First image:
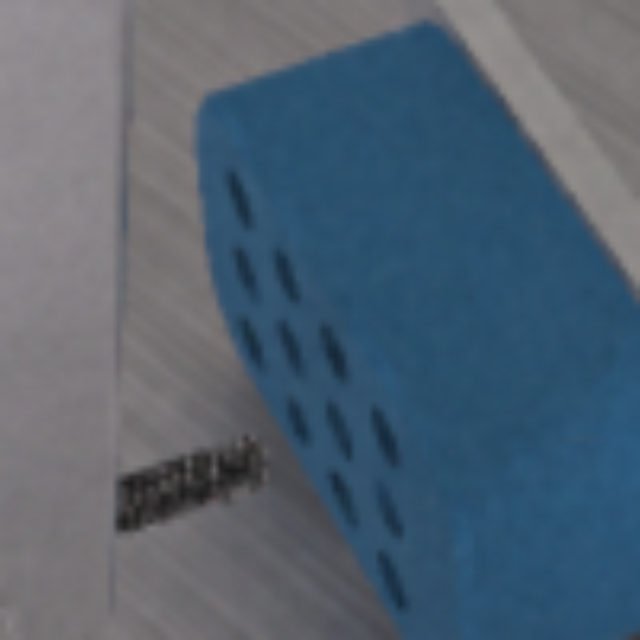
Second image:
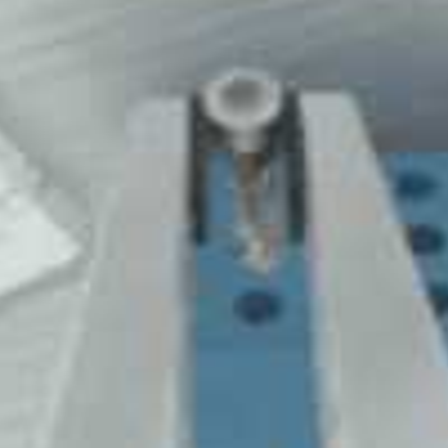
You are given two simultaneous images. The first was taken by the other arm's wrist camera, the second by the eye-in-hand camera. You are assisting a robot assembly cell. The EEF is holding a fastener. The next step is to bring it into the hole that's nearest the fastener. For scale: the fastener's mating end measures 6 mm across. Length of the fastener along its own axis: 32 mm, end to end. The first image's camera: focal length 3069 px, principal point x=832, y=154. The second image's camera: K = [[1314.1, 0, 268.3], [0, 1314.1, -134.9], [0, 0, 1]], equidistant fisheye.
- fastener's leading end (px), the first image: x=258, y=462
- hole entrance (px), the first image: x=385, y=438
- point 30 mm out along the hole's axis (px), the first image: x=109, y=547
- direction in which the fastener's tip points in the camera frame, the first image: [0.80, -0.24, 0.55]
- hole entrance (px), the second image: x=258, y=306
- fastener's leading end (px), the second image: x=261, y=254
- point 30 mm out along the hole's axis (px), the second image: x=253, y=145
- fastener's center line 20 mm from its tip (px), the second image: x=250, y=159
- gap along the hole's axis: 13.6 mm
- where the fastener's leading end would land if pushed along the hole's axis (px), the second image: x=263, y=323
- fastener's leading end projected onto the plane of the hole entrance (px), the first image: x=381, y=413
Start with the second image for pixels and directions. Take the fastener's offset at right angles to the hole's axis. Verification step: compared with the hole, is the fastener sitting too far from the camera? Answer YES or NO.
NO
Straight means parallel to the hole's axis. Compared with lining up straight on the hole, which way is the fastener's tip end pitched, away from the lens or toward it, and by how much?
Away from the lens, 10°
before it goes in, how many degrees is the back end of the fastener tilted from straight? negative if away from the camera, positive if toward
+10°
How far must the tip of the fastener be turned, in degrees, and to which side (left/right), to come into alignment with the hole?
3 degrees, left
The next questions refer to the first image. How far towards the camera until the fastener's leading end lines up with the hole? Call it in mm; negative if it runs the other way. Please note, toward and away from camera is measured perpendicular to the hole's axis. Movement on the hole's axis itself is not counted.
-2.2
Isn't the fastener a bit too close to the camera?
Yes
